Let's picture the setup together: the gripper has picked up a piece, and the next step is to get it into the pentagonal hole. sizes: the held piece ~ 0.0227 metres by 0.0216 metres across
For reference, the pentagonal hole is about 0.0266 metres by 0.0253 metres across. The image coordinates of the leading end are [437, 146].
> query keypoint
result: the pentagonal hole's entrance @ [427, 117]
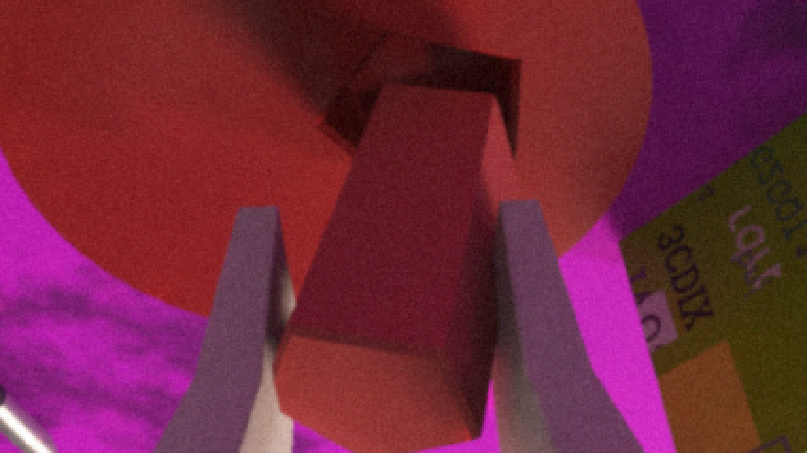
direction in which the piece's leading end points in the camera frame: [0.20, -0.55, 0.81]
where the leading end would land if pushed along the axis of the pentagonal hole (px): [436, 133]
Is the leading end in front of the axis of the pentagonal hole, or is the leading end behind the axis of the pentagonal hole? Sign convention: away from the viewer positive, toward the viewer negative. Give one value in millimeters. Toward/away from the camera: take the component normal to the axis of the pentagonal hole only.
2.9
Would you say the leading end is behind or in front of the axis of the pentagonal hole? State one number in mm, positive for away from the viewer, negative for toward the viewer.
2.9
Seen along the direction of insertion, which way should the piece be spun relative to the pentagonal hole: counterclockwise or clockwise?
It should be spun clockwise.
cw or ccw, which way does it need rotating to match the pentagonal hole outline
cw
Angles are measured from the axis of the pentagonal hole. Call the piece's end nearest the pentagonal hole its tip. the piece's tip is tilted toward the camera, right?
no
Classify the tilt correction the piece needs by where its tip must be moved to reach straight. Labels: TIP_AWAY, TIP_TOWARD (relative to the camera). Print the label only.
TIP_TOWARD
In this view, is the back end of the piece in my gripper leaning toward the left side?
Yes
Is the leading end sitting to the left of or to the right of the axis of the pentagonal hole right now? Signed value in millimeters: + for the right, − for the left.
1.0
